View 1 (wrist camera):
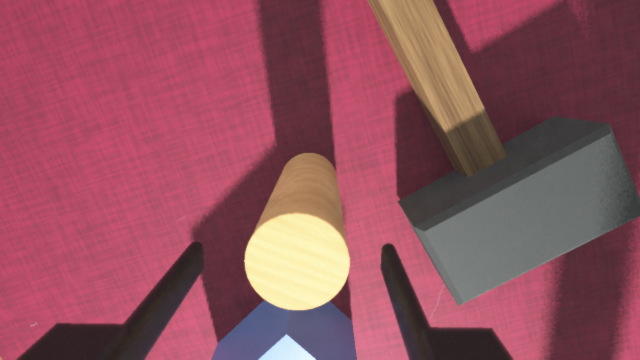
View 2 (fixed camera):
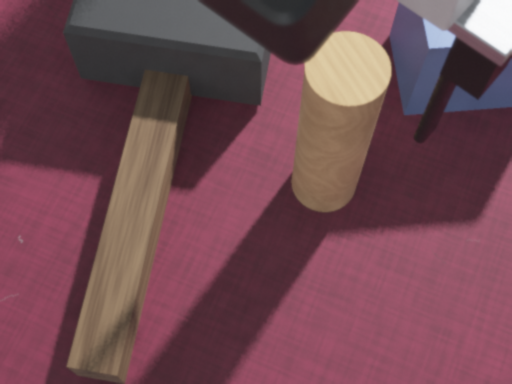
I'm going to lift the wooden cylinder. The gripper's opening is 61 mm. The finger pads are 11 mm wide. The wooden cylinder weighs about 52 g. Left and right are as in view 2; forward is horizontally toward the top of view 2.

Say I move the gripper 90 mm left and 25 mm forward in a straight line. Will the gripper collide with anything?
Yes.
